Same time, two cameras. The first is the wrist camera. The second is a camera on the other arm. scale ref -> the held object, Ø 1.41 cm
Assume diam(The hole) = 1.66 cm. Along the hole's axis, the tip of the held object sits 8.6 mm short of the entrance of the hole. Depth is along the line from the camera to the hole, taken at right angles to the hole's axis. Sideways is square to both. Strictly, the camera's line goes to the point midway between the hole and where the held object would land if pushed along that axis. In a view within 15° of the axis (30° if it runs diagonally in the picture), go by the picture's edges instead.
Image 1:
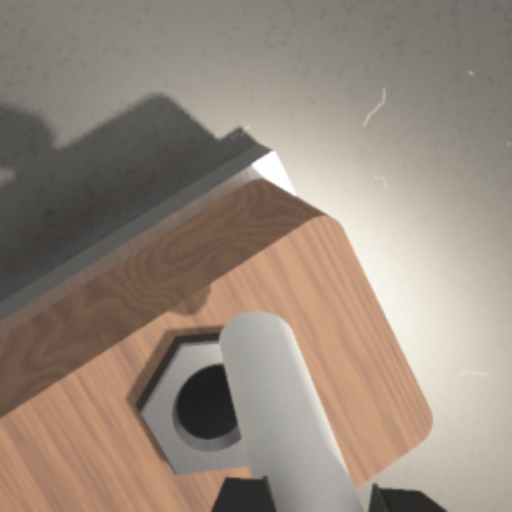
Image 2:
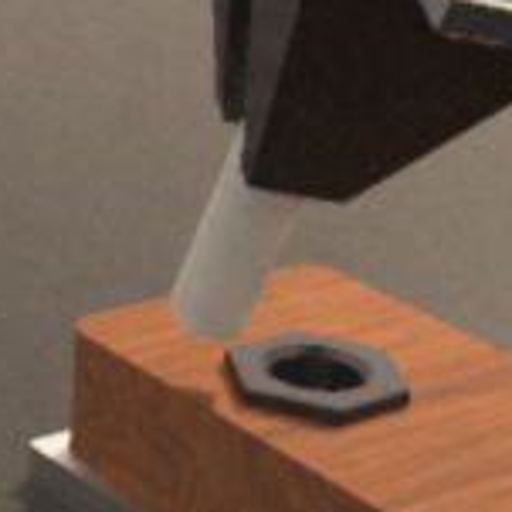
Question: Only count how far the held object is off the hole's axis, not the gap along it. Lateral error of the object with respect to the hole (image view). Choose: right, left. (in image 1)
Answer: Right
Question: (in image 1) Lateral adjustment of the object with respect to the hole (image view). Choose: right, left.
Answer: Left
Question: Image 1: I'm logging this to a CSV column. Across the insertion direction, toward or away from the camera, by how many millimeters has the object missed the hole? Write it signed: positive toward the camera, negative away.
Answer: 13
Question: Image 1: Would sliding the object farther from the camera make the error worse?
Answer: No
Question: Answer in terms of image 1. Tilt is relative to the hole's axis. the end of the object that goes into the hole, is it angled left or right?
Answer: right
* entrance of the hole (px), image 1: [216, 407]
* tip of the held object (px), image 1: [256, 341]
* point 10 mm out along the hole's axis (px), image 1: [240, 442]
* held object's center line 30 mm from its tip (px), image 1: [304, 493]
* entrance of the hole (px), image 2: [316, 367]
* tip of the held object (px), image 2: [207, 313]
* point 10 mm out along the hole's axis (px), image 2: [322, 314]
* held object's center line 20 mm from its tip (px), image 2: [246, 222]
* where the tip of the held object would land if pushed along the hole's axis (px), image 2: [203, 359]
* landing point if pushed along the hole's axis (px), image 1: [234, 317]
